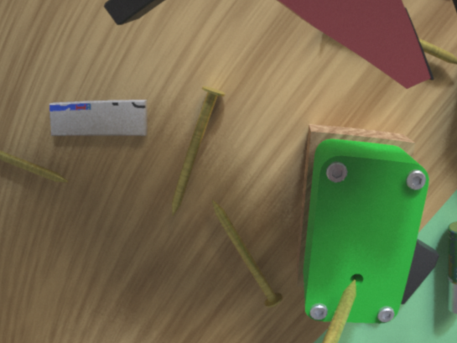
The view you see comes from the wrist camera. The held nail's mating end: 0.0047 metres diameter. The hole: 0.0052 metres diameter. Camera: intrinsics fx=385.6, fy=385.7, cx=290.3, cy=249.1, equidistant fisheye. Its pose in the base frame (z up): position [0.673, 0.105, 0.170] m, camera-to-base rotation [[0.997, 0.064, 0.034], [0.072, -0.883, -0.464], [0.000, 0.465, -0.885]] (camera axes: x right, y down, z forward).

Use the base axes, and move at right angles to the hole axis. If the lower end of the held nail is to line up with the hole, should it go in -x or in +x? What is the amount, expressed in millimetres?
+x, 2.1 mm

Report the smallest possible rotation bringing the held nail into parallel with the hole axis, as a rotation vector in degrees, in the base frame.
[-14, 21, 0]

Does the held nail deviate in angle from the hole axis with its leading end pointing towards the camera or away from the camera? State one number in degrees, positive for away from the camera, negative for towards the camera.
-6

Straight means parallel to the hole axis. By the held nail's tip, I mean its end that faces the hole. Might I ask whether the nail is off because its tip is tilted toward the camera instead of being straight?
Yes

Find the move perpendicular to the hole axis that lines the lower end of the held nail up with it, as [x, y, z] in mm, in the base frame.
[2.1, -3.1, 0.0]

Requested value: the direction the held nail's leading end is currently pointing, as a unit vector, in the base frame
[0.36, 0.24, -0.90]

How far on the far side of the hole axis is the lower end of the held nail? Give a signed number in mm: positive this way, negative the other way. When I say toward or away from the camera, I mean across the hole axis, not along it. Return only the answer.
-3.6
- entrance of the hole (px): (356, 279)
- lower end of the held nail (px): (354, 280)
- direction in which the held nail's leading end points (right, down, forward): [0.37, -0.61, 0.70]
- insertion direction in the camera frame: [0.00, -0.46, 0.89]
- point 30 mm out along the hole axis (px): (370, 329)
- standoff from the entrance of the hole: 5.8 mm
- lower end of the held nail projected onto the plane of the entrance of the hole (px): (352, 272)
